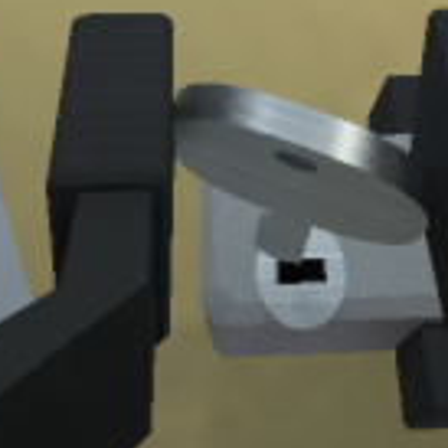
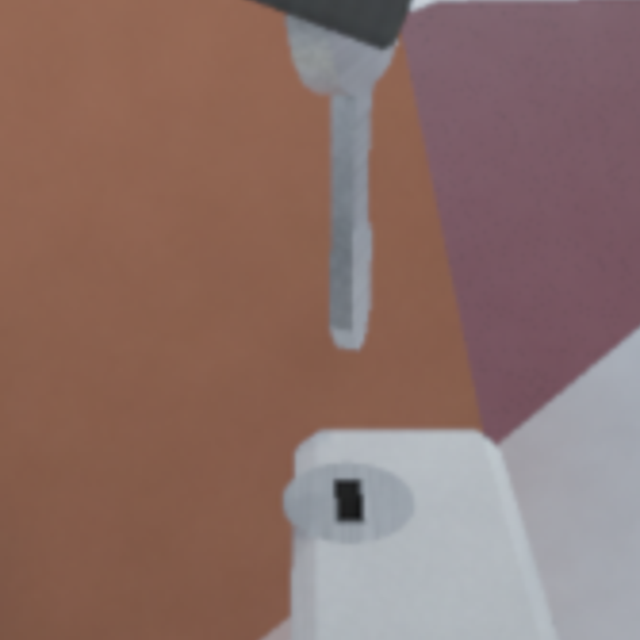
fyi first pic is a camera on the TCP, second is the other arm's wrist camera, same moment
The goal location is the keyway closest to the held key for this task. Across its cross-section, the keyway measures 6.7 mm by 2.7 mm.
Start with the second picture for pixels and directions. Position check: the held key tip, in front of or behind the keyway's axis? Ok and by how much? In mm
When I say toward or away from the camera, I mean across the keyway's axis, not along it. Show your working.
Tip at (350, 343), keyway at (349, 500)
Gap along the axis ≈ 14.3 mm
Pushed straight in, it lands at (346, 480)
Its miss has a component of 20.8 px away from the viewer
Scale that way ≈ 6.47 px/mm
Offset = 20.8 / 6.47 = 3.2 mm
So: Behind, 3.2 mm
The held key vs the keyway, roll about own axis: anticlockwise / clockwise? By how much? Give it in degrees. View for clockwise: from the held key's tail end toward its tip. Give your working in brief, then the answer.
Across its tip, its midline runs from (339, 341) to (360, 345)
Matched to the keyway, that would run from (339, 343) to (361, 343)
So it's rolled about 19° clockwise
So: Clockwise, 19 degrees
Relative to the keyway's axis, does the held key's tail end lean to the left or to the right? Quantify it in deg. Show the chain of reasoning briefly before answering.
Tip at (350, 343)
20 mm back along its center line: (353, 132)
If it were straight, that would be at (355, 129)
The difference has a component of 1.7 px to the left
At about 11.89 px/mm, that's 1.7 / 11.89 = 0.1 mm
Its tail end leans asin(0.1 / 20) = 0° that way
So: 0 degrees
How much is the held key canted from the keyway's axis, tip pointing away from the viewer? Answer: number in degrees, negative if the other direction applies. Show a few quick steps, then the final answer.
Tip at (350, 343)
20 mm back along its center line: (353, 132)
If it were straight, that would be at (355, 129)
The difference has a component of 2.6 px toward the viewer
At about 3.21 px/mm, that's 2.6 / 3.21 = 0.8 mm
Its tail end leans asin(0.8 / 20) = 2° that way, so its tip points away from the viewer
So: 2
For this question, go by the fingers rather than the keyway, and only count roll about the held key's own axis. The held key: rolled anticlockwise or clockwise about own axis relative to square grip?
Clockwise
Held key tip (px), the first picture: (277, 249)
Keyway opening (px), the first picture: (301, 271)
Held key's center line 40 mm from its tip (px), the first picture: (296, 157)
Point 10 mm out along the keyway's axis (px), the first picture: (302, 254)
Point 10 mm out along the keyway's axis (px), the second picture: (351, 404)
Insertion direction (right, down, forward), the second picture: [-0.02, 0.95, 0.30]
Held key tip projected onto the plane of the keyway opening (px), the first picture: (277, 272)
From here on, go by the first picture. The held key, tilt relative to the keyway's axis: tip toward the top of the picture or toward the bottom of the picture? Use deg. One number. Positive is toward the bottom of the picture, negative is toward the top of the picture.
0
